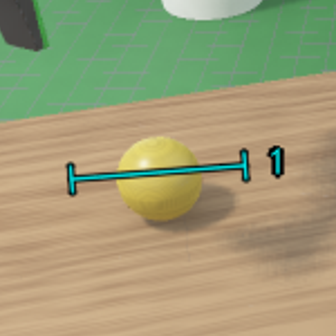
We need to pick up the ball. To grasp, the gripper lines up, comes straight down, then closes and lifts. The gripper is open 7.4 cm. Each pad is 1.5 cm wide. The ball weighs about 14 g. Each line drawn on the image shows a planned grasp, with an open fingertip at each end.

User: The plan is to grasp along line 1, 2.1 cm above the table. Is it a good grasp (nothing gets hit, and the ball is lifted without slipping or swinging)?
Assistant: Yes
